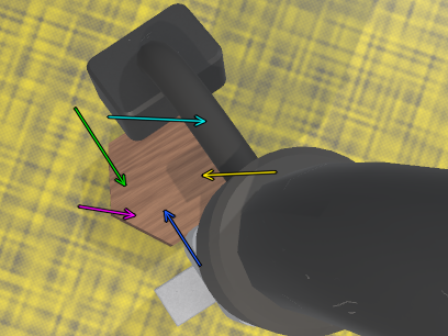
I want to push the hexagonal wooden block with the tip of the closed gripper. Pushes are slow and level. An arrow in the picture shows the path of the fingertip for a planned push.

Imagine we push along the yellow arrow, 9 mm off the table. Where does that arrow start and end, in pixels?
From (275, 172) to (203, 175)

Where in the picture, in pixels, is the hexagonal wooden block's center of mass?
(168, 178)

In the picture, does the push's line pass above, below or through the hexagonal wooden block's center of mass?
Through it

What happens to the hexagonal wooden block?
It slides along with almost no turn.
